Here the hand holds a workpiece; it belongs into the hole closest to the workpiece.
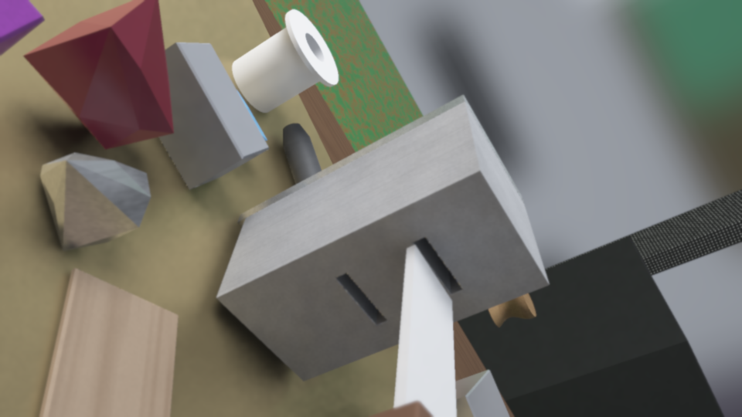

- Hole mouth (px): (438, 267)
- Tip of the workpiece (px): (429, 274)
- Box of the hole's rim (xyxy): [413, 237, 462, 294]
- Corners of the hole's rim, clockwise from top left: (413, 243), (425, 237), (462, 289), (451, 294)
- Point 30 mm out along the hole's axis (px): (446, 355)
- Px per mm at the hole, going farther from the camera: 2.9
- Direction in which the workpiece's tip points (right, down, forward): [0.10, -0.48, 0.87]
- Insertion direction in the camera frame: [0.04, -0.58, 0.82]
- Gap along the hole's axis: 3.3 mm
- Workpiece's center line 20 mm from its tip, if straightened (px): (433, 332)
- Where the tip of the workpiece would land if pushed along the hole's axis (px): (429, 266)
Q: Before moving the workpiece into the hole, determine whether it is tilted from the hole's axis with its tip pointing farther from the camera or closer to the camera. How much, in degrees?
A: 7° farther
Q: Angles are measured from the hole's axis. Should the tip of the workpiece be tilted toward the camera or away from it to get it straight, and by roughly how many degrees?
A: Toward the camera, 7°
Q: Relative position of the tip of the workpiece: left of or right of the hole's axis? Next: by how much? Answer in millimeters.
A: 2.5 mm left
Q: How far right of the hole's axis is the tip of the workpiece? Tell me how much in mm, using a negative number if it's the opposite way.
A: -2.5
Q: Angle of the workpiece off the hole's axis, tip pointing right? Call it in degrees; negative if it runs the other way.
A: 3
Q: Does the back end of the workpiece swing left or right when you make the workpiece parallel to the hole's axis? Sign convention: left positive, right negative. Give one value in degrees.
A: -3
